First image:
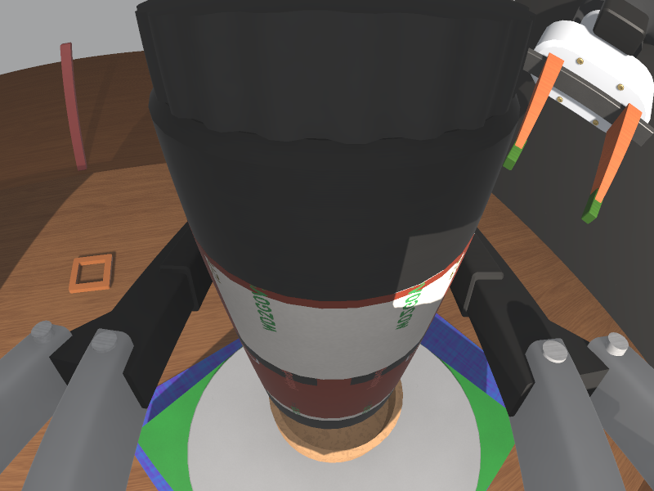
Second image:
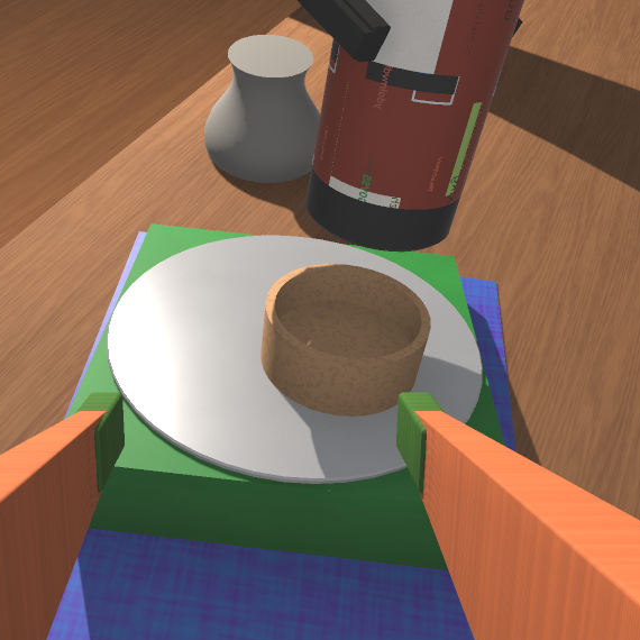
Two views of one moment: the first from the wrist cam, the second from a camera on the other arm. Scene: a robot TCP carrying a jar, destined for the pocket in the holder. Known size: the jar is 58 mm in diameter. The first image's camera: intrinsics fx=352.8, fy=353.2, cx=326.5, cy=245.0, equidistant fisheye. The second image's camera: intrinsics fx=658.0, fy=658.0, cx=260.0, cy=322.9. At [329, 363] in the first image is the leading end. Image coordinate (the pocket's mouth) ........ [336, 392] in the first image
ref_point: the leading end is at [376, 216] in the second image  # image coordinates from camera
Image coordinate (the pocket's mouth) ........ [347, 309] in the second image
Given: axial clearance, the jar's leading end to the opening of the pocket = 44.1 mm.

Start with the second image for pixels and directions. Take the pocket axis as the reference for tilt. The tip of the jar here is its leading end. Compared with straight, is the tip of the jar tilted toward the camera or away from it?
The tip is tilted 2° toward the camera.
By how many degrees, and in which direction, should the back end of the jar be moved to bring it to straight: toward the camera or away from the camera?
2°, toward the camera
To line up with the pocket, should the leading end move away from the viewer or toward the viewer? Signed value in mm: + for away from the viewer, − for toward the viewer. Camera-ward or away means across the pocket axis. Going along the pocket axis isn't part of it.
-5
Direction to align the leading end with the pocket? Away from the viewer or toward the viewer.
Toward
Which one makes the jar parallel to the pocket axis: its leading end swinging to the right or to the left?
Right
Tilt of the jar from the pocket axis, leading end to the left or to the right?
Left
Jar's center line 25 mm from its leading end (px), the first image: [329, 338]
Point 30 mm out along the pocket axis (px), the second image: [359, 251]
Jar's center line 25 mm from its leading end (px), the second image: [390, 157]
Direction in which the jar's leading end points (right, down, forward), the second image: [-0.11, 0.80, 0.60]
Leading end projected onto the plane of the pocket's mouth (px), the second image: [358, 304]
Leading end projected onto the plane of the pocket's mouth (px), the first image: [324, 391]
